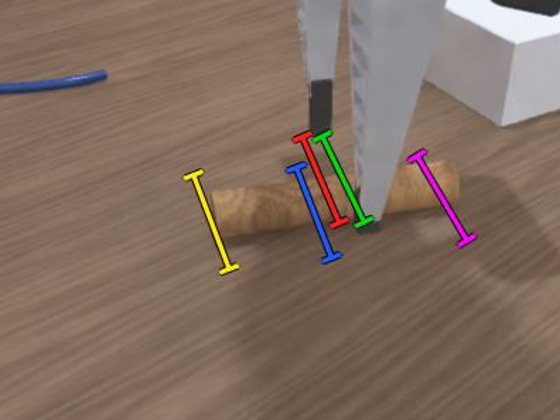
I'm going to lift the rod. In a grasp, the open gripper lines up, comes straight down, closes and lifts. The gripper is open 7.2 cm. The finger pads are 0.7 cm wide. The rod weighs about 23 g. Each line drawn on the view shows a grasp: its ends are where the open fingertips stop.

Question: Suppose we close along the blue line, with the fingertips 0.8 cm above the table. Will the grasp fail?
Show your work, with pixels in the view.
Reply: Open fingertips: [296, 167] and [331, 257]
Way in: clear.
The fingers overlap it by 1.2 cm from their tips.
Width at the pads: 2.0 cm
Once gripped, the pads press on it head-on.
Weight: about 23 g
Center of mass: [335, 198], 1.2 cm horizontally from the middle of where it's gripped
The pads can hold that.
Answer: No
